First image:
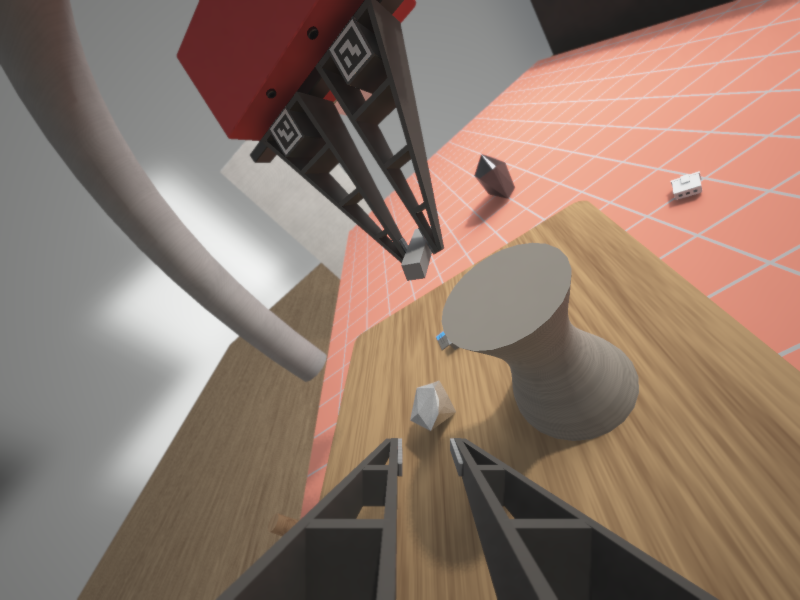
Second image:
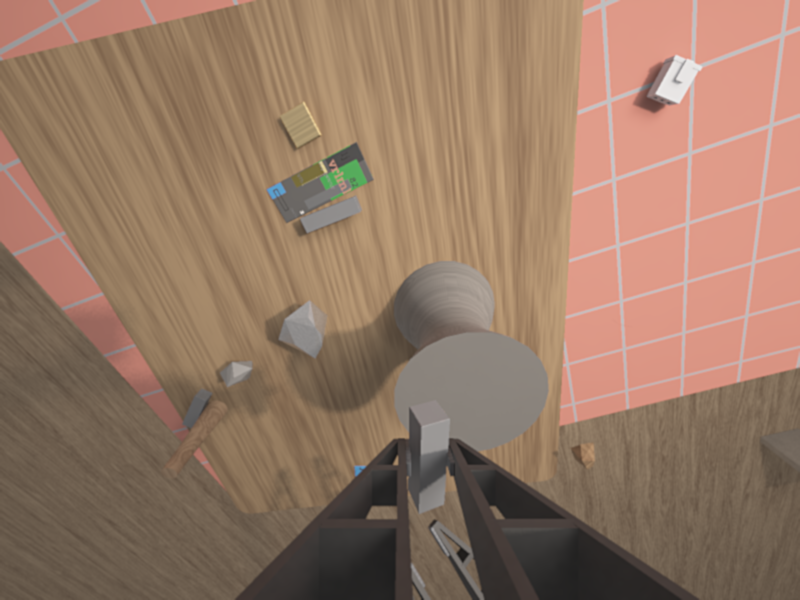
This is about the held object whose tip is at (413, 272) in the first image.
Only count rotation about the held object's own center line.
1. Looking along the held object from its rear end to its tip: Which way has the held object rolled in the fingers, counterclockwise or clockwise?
counterclockwise

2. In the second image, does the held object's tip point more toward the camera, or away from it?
away

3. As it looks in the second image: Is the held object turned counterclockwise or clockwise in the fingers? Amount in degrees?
21° counterclockwise

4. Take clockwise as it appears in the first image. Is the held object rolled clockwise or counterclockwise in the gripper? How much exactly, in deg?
21° clockwise

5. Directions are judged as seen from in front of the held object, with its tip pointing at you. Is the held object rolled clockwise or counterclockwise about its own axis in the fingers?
clockwise
